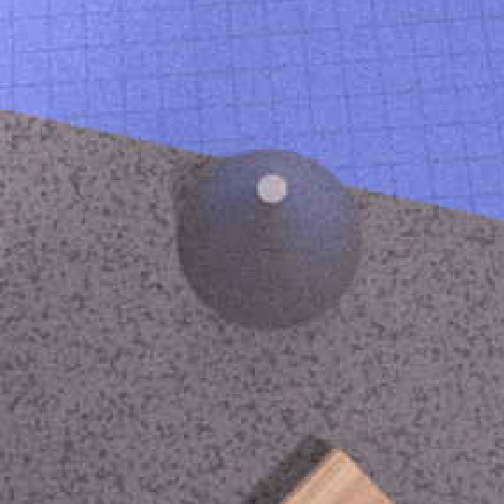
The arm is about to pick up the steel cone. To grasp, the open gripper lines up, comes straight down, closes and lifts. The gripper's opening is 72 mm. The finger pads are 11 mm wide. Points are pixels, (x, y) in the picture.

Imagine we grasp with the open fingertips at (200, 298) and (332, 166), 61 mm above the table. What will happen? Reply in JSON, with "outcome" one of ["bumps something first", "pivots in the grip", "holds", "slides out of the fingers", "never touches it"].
{"outcome": "slides out of the fingers"}
